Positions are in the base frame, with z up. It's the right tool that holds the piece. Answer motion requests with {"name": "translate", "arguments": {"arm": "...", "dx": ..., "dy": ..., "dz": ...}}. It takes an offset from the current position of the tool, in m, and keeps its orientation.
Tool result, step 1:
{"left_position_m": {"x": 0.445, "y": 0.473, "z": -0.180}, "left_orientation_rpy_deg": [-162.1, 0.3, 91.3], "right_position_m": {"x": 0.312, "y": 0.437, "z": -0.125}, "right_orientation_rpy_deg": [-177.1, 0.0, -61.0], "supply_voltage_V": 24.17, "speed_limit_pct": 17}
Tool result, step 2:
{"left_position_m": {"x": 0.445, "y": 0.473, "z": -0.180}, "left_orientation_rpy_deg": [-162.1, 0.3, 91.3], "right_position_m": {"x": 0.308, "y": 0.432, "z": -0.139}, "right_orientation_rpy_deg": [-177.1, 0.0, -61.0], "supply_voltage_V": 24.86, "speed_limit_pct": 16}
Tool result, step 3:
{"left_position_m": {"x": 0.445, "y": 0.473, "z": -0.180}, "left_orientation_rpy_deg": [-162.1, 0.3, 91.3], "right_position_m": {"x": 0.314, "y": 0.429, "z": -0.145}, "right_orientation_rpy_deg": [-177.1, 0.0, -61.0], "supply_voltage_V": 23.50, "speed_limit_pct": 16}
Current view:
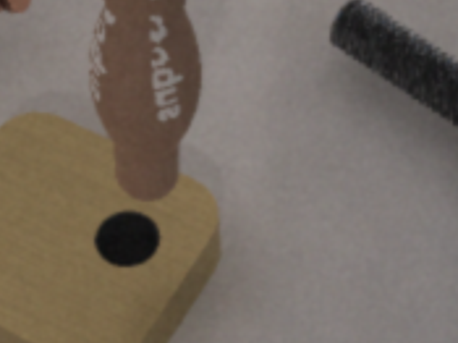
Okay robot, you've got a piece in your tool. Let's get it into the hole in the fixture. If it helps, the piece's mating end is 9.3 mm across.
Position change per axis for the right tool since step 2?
{"x": 0.006, "y": -0.003, "z": -0.006}
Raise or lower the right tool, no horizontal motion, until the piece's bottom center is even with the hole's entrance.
{"name": "translate", "arguments": {"arm": "right", "dx": 0.000, "dy": 0.000, "dz": -0.021}}
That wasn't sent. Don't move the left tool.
{"name": "translate", "arguments": {"arm": "left", "dx": 0.000, "dy": 0.000, "dz": 0.000}}
